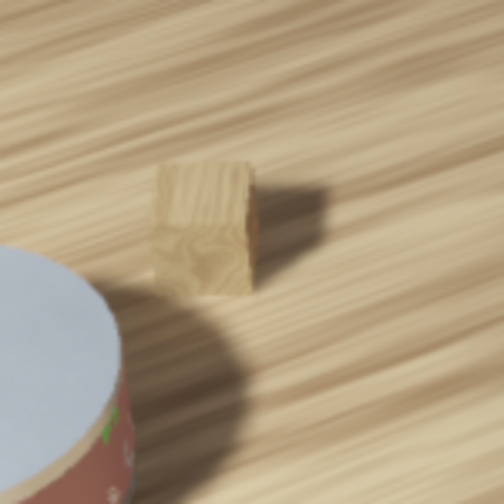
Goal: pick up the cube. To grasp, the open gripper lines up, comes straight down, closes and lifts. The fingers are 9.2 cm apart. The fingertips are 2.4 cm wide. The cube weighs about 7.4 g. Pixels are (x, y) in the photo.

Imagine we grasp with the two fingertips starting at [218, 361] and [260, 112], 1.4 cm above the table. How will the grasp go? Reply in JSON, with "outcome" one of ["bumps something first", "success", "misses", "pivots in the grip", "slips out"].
{"outcome": "success"}
